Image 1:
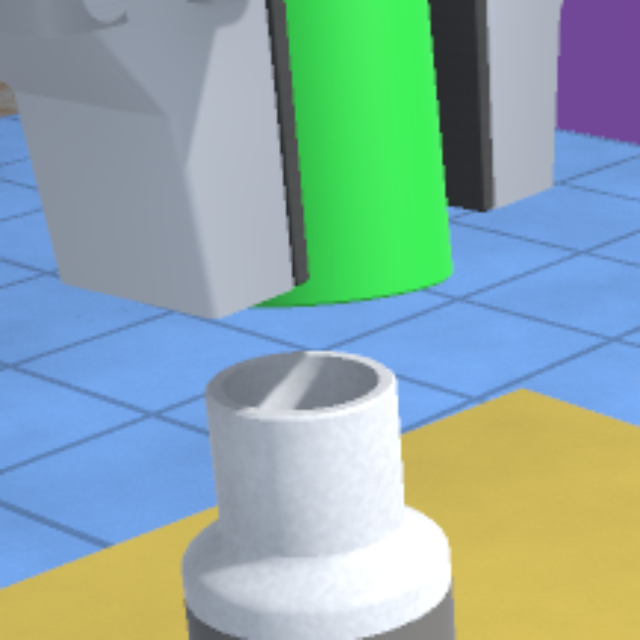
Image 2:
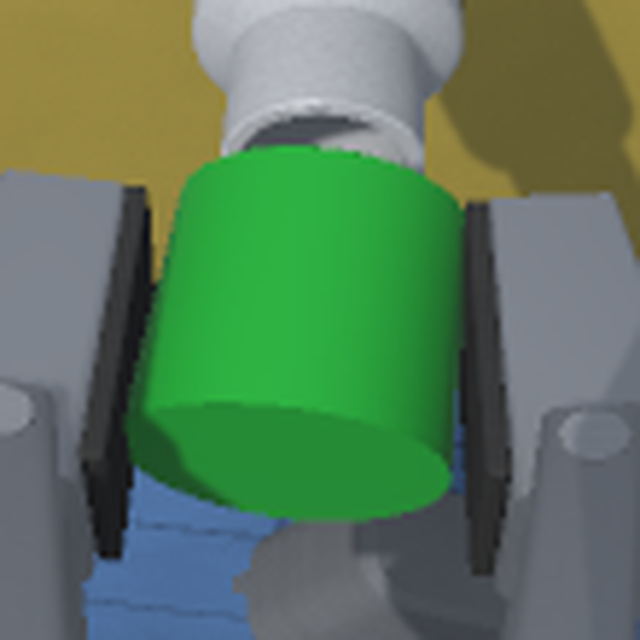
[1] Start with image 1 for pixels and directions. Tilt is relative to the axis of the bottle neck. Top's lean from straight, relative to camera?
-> 9° away from the camera.
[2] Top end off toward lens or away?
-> away
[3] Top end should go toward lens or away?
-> toward
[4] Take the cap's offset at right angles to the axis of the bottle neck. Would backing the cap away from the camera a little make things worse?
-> No
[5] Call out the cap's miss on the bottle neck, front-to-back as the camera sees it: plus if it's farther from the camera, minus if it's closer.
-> -2.9 mm
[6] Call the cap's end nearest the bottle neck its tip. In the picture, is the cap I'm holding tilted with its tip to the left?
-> No
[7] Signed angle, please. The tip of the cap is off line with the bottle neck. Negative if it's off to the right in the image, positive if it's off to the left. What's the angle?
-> -2°
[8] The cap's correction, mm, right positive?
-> -2.9 mm
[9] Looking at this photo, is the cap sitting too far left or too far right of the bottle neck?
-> It's sitting too far right.
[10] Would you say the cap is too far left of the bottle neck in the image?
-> No
